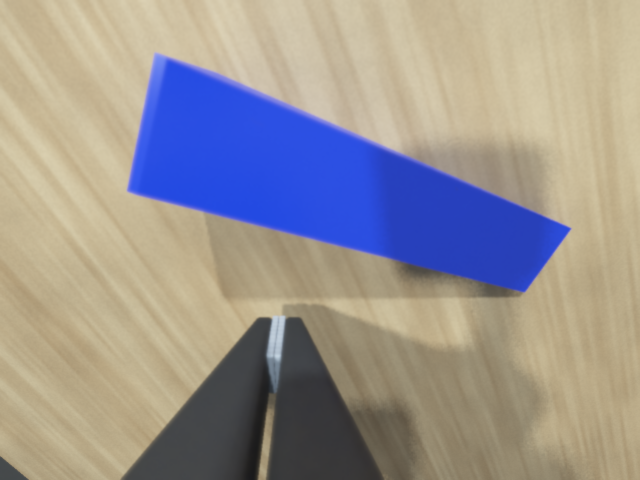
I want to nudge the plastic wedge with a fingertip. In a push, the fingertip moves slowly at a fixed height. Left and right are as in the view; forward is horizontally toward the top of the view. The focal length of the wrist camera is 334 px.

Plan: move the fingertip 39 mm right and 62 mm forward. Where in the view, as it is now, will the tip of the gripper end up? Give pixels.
(425, 130)

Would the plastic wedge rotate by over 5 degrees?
Yes

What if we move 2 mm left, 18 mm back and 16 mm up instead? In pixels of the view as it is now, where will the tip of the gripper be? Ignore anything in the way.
(271, 417)
